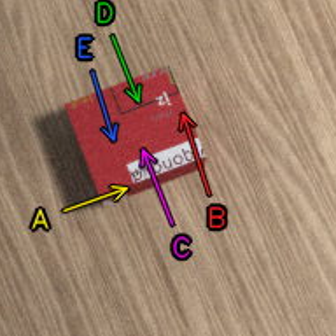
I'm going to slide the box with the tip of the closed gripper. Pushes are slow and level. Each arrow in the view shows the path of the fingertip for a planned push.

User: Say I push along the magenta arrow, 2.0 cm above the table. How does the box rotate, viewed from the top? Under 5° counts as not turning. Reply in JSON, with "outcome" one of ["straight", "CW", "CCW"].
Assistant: {"outcome": "straight"}
